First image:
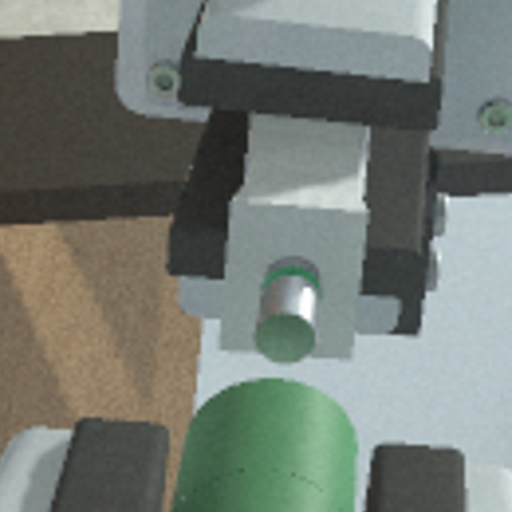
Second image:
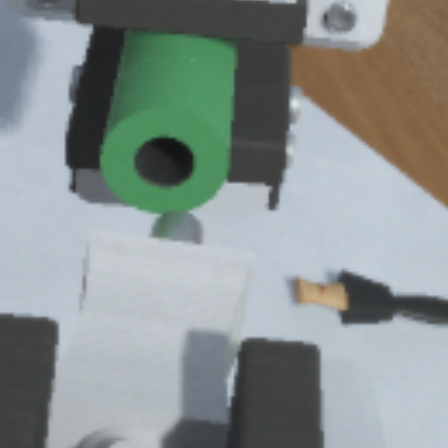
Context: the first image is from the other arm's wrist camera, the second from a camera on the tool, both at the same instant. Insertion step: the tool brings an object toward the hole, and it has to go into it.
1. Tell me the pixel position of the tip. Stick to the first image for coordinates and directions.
(285, 338)

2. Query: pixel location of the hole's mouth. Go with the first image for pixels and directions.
(271, 449)

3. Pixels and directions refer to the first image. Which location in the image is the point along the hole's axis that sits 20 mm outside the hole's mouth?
(290, 294)

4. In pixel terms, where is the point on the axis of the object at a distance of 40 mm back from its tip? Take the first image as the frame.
(311, 126)

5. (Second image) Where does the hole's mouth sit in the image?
(164, 162)

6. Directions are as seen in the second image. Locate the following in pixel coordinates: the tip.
(178, 230)

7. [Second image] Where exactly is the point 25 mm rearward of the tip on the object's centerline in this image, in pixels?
(135, 433)

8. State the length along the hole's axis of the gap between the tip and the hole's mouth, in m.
0.011 m

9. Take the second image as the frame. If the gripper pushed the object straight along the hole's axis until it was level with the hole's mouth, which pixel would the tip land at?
(186, 163)

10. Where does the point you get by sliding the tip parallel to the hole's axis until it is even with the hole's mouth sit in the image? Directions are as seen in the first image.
(274, 426)

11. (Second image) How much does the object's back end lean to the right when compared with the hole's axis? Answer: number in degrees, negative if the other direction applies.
-4
